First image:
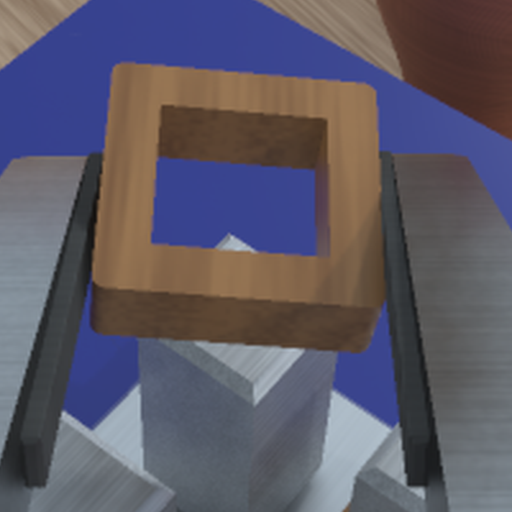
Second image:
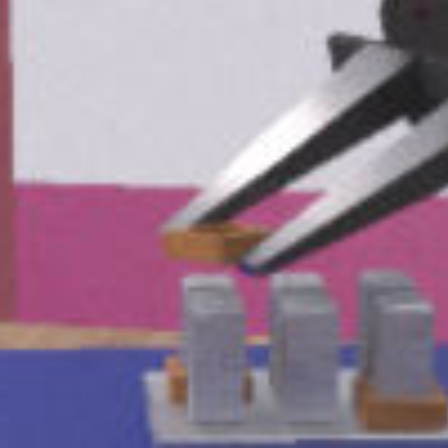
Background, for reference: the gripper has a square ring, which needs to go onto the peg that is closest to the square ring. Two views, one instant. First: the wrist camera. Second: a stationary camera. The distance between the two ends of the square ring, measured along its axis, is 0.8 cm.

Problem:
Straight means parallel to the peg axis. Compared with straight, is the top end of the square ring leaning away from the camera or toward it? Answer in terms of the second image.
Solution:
Away

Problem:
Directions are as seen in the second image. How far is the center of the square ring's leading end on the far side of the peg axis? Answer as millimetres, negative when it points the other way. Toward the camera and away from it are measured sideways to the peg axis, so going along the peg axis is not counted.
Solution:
-0.2

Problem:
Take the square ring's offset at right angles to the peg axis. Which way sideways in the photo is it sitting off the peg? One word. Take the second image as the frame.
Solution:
right

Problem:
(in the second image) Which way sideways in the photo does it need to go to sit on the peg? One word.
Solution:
left
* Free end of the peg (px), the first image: (241, 308)
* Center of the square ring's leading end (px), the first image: (233, 229)
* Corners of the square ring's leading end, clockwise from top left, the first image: (110, 114), (361, 136), (370, 355), (88, 335)
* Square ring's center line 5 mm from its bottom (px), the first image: (239, 197)
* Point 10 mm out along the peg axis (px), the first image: (244, 248)
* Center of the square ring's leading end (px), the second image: (223, 257)
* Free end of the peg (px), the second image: (217, 303)
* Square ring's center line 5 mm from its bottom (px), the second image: (223, 240)
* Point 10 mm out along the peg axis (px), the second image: (218, 270)
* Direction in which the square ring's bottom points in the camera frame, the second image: [0.03, 0.98, 0.19]
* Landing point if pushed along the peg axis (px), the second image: (222, 303)
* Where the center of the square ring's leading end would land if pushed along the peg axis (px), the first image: (230, 315)

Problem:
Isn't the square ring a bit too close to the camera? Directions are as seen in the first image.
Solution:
Yes

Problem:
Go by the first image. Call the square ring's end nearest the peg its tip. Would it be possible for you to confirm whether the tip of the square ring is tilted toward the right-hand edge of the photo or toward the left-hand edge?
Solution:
It is tilted toward the left-hand edge.

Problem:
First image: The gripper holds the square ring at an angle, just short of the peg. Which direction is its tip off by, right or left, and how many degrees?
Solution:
Left, 5 degrees
